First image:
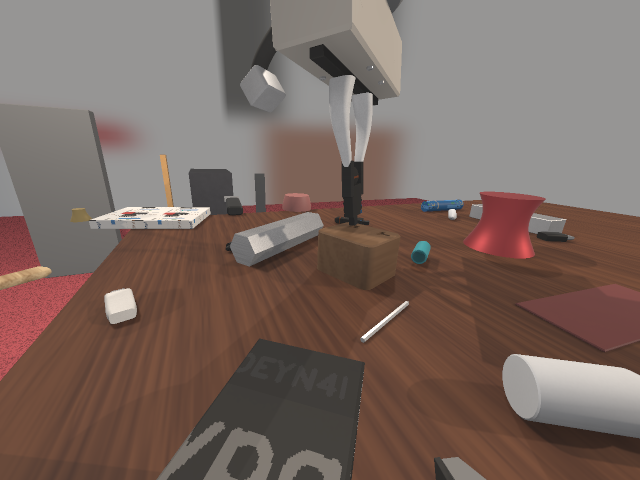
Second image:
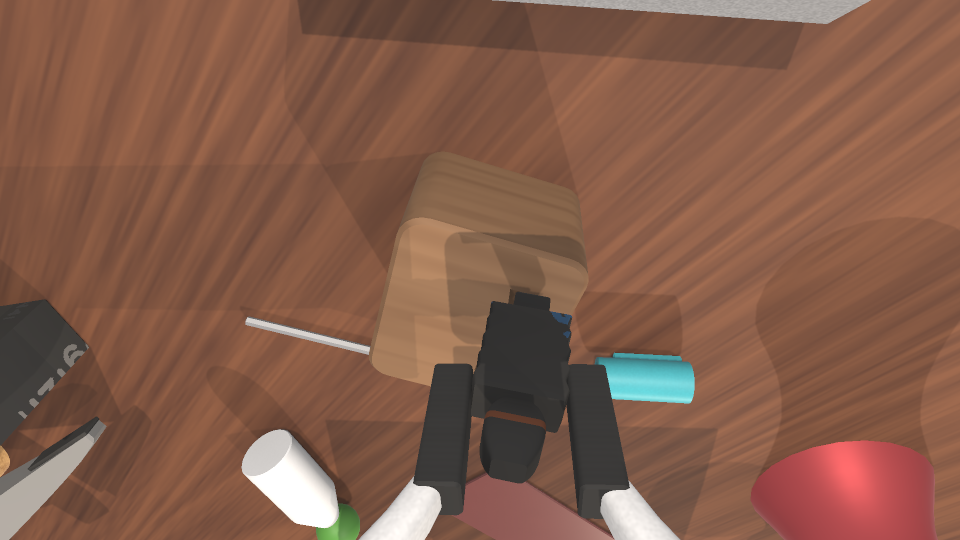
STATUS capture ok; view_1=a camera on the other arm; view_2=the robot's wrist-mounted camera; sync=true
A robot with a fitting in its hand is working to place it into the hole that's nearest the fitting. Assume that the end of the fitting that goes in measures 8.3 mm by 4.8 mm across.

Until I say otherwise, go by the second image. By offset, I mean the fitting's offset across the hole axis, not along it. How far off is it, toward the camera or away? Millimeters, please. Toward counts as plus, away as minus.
+1.6 mm
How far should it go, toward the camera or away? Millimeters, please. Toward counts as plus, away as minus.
-1.6 mm
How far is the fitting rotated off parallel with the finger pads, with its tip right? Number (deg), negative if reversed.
6
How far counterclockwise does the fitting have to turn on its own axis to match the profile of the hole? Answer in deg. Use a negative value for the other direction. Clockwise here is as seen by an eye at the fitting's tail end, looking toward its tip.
-11
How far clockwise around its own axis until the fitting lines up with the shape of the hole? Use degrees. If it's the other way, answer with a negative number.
11
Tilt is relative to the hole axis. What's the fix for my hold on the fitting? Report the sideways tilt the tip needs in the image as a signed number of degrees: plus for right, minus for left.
-4°
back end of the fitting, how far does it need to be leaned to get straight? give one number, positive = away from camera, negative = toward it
+6°
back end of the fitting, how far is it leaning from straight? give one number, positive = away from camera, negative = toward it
-6°
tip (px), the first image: [353, 224]
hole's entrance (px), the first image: [354, 226]
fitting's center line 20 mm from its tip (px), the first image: [352, 202]
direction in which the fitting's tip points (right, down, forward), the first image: [0.09, 0.94, 0.34]
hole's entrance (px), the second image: [525, 302]
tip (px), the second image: [531, 301]
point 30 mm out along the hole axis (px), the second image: [522, 400]
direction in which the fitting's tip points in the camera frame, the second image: [0.16, -0.52, 0.84]
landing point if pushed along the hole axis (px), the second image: [531, 297]
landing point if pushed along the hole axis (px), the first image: [353, 226]
